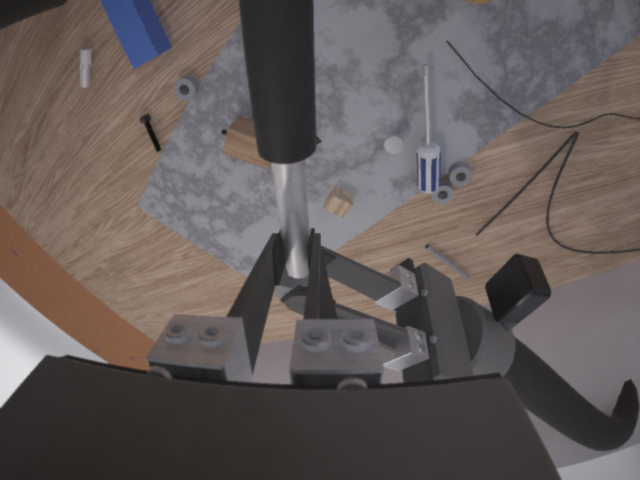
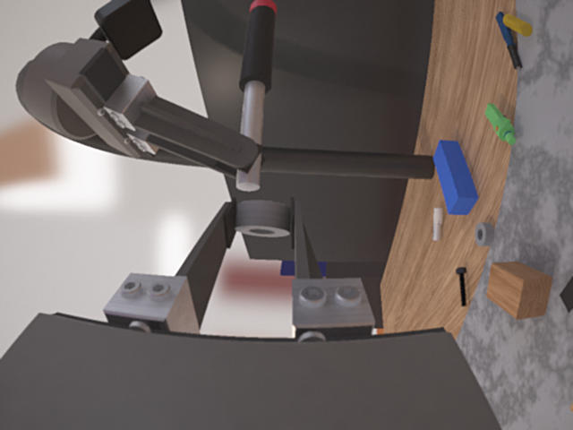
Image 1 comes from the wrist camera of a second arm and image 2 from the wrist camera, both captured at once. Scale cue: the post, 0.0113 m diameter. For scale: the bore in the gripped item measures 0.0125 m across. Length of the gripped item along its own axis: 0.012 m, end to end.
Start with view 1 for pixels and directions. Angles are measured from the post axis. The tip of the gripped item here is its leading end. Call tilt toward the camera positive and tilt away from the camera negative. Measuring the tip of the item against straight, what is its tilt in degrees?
-3°
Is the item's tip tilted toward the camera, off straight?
No.
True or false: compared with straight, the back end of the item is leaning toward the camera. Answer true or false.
true
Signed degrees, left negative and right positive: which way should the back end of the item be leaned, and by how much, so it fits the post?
+2°
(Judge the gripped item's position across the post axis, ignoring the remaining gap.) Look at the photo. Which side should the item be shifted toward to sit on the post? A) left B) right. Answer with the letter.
B
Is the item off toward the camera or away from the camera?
away from the camera
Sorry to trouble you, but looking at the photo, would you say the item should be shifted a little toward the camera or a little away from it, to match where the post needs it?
toward
